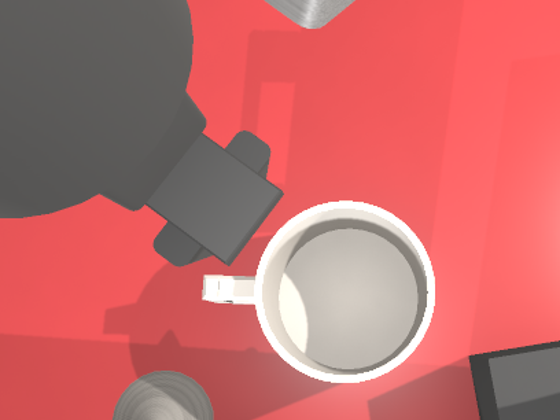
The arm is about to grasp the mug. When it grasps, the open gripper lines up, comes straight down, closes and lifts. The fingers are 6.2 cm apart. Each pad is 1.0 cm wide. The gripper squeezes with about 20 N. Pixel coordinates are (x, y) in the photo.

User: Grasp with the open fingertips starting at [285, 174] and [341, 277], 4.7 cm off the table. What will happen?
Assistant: It's held firmly, and lifts cleanly.
